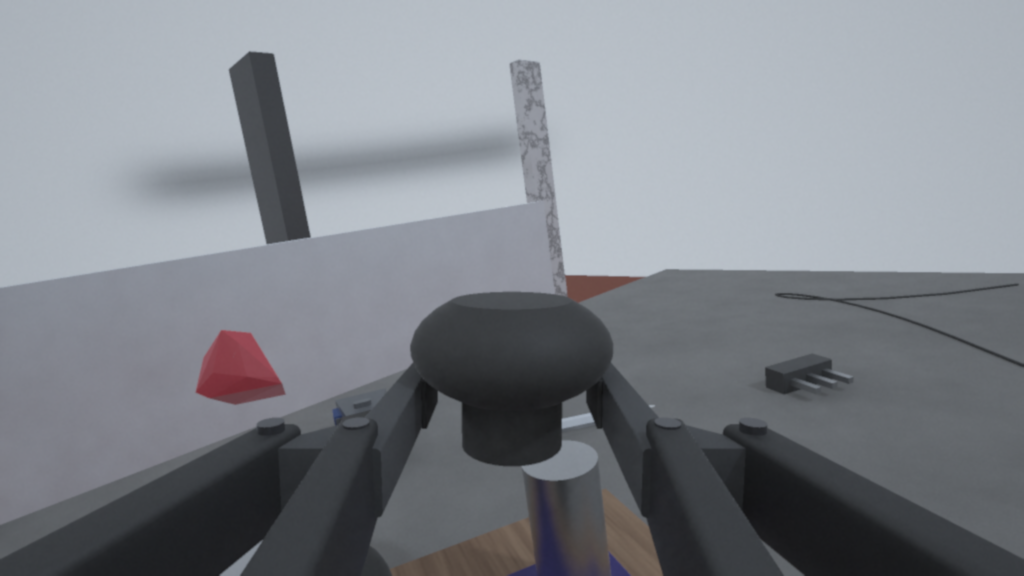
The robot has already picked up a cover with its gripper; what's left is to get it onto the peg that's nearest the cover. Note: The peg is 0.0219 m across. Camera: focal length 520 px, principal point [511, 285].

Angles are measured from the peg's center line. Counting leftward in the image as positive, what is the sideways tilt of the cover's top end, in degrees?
-8°

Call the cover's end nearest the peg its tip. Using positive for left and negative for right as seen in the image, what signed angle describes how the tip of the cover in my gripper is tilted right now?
8°

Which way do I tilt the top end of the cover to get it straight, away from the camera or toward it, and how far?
Toward the camera, 3 degrees

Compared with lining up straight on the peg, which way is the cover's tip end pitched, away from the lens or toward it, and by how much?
Toward the lens, 3°

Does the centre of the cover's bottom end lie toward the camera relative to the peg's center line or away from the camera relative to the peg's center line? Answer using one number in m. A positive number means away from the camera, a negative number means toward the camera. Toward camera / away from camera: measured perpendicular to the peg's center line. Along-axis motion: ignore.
-0.0088
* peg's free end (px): [559, 459]
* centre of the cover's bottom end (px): [511, 443]
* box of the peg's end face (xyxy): [521, 440, 597, 480]
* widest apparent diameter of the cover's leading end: 99 px
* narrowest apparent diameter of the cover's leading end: 42 px
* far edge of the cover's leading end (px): [510, 424]
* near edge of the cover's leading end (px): [512, 467]
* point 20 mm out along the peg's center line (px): [550, 393]
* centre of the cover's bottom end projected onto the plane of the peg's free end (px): [517, 481]
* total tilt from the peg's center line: 8°
